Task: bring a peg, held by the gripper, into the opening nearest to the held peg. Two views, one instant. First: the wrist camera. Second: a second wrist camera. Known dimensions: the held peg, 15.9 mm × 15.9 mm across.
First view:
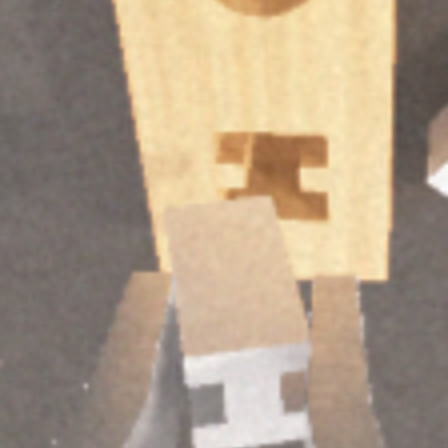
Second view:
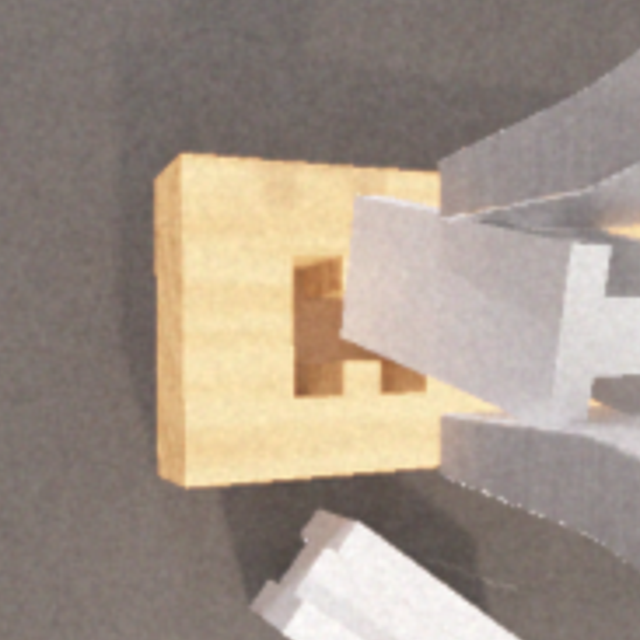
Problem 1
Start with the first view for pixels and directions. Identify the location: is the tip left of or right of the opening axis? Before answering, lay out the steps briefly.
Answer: Tip at (221,246), opening at (272,178)
Gap along the axis ≈ 16.3 mm
Pushed straight in, it lands at (235,178)
Its miss has a component of 35.8 px left
Scale that way ≈ 6.21 px/mm
Offset = 35.8 / 6.21 = 5.8 mm
=> Left
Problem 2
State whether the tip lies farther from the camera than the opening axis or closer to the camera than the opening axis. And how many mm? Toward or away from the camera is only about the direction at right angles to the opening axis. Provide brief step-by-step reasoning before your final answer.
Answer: The first view: tip at (221,246), opening at (272,178)
The second view: tip at (408,267), opening at (361,326)
Let g be the gap along the axis, d the offset away from the first view's camera, and s the offset to the right in the first view
s ≈ -5.8 mm
In the first view it looks 11.5 mm out along the axis: 0.64 g + 0.77 d + 0.02 s = 11.5
In the second view it looks 6.3 mm out along the axis: 0.36 g - 0.88 d - 0.3 s = 6.3
Solving: g = 16.3 mm, d = 1.5 mm
=> 1.5 mm farther
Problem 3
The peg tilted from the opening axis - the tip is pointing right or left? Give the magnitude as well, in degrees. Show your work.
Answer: Tip at (221,246)
30 mm back along its center line: (247,368)
If it were straight, that would be at (190,397)
The difference has a component of 50.4 px right
At about 7.6 px/mm, that's 50.4 / 7.6 = 6.6 mm
Its tail end leans asin(6.6 / 30) = 13° that way, so its tip points left
=> 13° left
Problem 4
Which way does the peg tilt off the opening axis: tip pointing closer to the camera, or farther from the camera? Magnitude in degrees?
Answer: 12° farther
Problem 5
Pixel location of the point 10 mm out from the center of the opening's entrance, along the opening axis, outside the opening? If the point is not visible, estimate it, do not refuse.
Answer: (265,218)
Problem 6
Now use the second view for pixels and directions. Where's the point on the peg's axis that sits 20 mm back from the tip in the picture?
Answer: (514,301)
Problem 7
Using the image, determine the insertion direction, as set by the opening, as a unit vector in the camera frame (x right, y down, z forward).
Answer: [-0.50, 0.06, 0.87]
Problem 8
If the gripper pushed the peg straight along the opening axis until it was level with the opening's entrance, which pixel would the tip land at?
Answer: (358,280)
